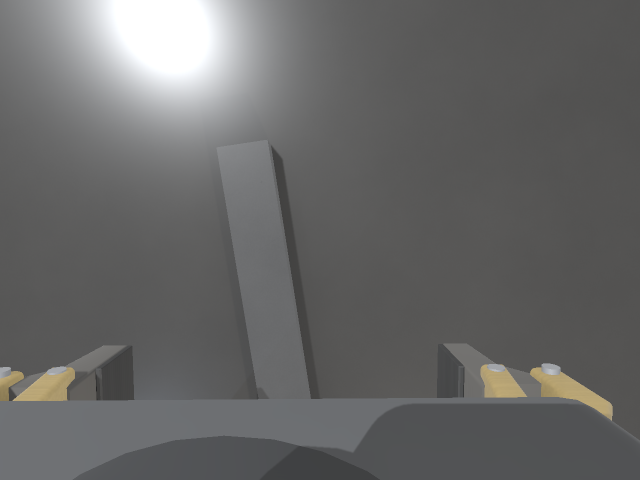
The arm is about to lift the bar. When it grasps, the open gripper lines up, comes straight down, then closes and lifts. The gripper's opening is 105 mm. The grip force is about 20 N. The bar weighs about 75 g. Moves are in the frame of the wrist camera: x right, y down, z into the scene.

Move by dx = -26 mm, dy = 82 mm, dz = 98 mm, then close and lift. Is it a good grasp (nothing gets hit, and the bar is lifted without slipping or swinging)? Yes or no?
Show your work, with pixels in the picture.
Open fingertips: (166, 458) and (345, 456)
Their height above the table: 5 mm
Way in: clear.
The fingers overlap it by 11 mm from their tips.
Width at the pads: 27 mm
Once gripped, the pads press on it head-on.
Weight: about 75 g
Center of mass: (271, 312), 88 mm horizontally from the middle of where it's gripped
The pads can hold that.
Answer: Yes

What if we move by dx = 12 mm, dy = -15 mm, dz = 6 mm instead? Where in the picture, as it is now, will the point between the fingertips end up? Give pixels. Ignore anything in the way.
(321, 326)

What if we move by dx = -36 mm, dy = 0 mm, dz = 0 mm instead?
(182, 372)

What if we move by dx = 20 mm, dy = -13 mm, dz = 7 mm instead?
(342, 332)

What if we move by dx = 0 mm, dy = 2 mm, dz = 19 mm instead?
(290, 363)

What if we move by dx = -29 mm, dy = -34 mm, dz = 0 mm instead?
(201, 274)

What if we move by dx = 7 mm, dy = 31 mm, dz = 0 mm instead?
(305, 462)
